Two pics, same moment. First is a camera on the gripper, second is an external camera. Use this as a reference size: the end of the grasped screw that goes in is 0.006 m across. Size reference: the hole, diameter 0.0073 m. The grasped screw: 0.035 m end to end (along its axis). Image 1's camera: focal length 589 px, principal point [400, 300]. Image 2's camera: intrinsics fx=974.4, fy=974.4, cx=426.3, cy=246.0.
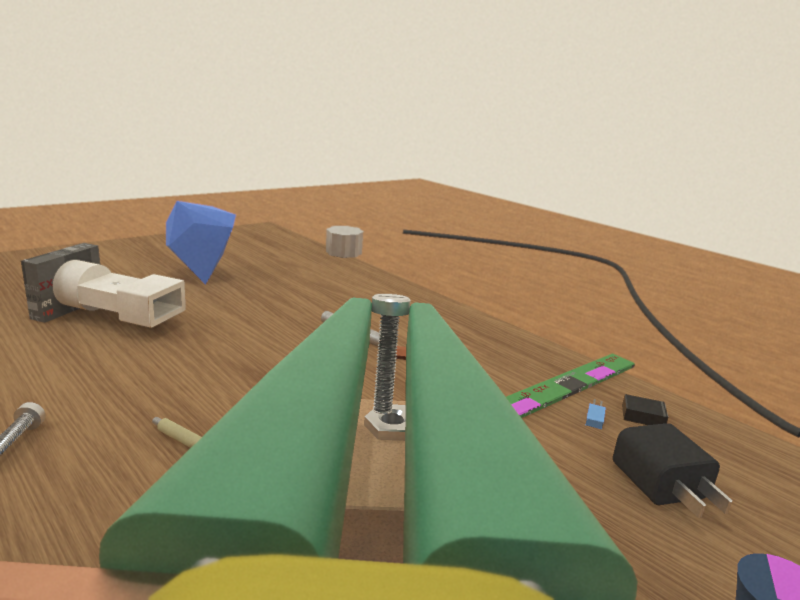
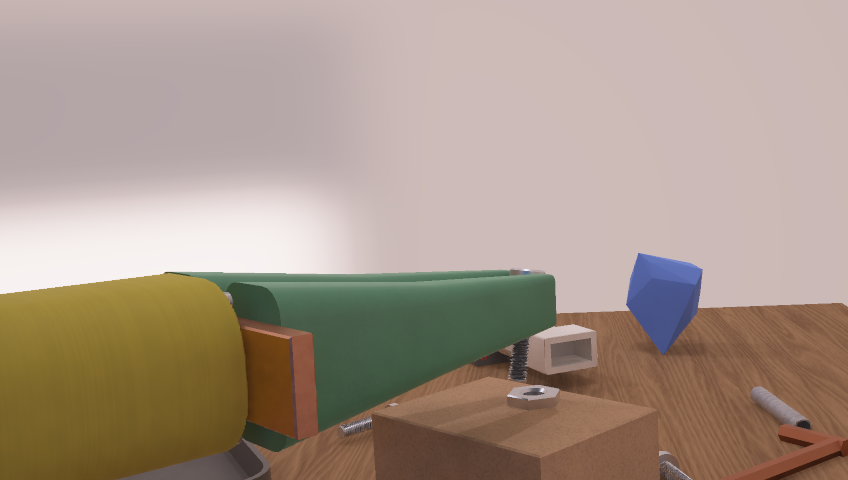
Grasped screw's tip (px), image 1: [382, 411]
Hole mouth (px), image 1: [392, 416]
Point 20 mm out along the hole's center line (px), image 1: [397, 359]
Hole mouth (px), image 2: [533, 391]
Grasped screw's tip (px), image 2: [517, 380]
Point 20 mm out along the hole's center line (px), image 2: [530, 329]
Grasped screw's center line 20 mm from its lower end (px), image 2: [523, 317]
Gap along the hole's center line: 3.9 mm
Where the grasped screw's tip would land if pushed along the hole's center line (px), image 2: [518, 392]
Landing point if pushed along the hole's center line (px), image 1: [381, 422]
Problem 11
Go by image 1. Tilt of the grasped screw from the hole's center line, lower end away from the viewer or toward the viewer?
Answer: Toward
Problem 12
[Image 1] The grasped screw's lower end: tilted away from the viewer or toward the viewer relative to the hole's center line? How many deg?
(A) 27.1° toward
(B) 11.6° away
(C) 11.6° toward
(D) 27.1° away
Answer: C
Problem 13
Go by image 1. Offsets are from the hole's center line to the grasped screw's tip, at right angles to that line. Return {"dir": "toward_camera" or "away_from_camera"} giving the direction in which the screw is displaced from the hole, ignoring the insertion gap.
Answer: {"dir": "toward_camera"}
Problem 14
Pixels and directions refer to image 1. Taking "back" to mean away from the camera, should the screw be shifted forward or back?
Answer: back
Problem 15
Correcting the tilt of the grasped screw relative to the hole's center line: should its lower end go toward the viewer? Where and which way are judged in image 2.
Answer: No
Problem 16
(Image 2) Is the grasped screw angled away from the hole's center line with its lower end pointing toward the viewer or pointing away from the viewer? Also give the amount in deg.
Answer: 8.2° toward
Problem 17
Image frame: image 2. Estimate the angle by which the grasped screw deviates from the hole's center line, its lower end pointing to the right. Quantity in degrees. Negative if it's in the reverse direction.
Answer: -8.3
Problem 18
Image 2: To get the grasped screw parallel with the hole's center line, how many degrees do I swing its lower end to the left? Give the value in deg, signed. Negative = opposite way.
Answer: -8.3
